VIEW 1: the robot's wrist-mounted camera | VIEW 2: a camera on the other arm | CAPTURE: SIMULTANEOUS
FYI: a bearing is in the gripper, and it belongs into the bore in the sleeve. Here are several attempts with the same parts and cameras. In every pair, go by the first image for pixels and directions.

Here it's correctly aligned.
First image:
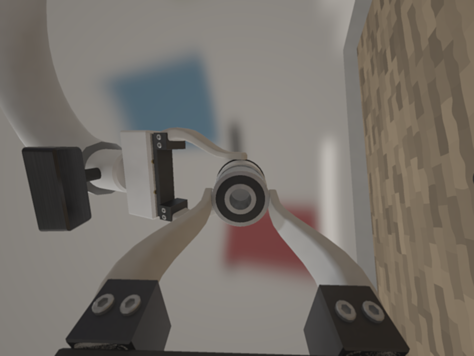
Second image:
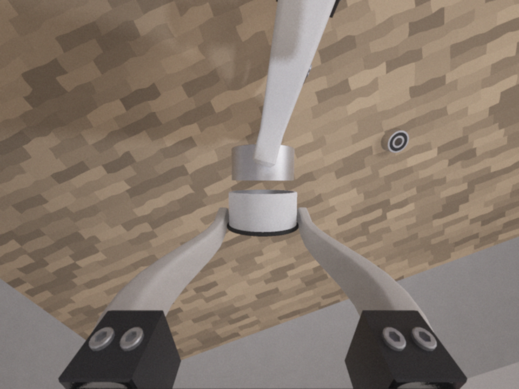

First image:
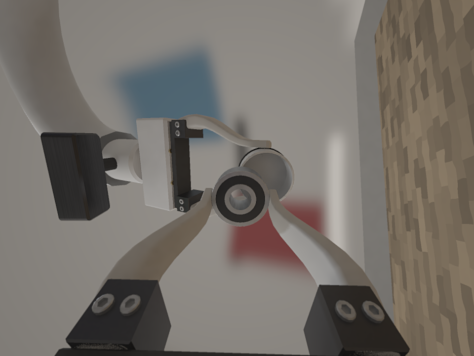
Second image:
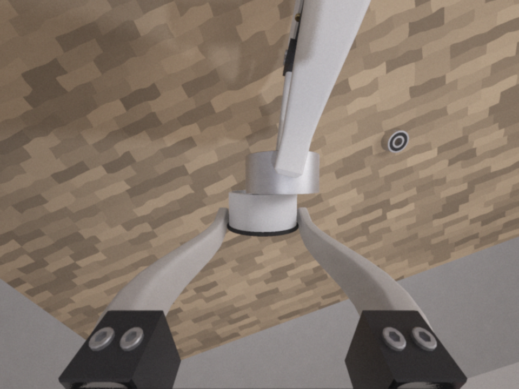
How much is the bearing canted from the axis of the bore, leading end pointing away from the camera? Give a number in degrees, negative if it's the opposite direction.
0

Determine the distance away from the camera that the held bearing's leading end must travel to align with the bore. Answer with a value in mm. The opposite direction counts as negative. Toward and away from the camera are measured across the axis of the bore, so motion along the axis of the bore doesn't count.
-7.8

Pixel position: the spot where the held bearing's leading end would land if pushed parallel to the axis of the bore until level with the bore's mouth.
(240, 191)

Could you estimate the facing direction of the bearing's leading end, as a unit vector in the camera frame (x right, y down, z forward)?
[0.01, -0.21, 0.98]
